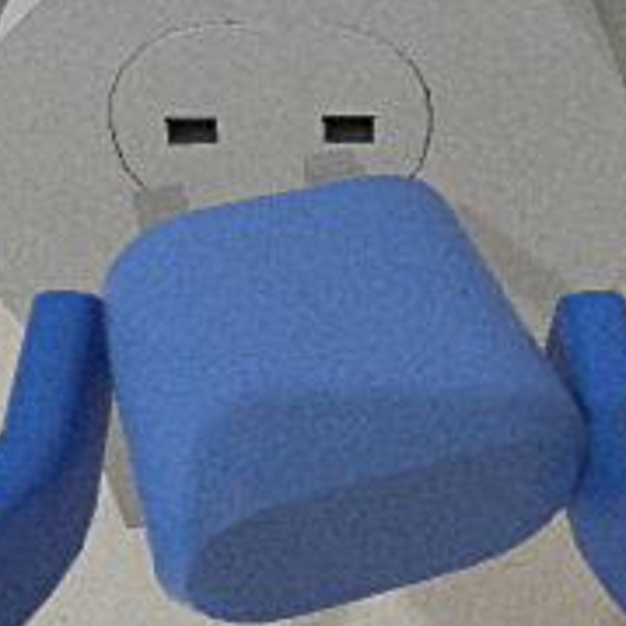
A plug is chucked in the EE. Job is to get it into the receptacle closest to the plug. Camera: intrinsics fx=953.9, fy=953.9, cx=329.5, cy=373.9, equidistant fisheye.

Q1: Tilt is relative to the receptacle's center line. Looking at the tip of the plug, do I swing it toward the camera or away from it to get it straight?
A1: Toward
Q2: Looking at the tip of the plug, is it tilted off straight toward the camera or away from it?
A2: Away
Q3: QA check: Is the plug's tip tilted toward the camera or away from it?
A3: The tip is tilted 7° away from the camera.
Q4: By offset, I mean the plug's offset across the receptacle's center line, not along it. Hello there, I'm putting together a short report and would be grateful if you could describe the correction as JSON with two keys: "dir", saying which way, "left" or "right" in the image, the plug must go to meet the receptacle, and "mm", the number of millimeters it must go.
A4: {"dir": "right", "mm": 3.0}
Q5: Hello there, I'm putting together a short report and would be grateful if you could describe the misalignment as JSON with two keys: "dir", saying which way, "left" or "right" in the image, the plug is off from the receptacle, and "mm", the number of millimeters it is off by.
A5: {"dir": "left", "mm": 3.0}
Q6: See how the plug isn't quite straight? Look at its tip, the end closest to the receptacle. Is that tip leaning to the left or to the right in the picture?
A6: Left
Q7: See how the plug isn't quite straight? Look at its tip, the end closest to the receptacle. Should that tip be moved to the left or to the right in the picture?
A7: Right
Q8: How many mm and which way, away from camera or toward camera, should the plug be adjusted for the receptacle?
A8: 4.3 mm away from the camera.
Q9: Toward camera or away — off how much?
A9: 4.3 mm toward the camera.
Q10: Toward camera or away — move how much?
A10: 4.3 mm away from the camera.
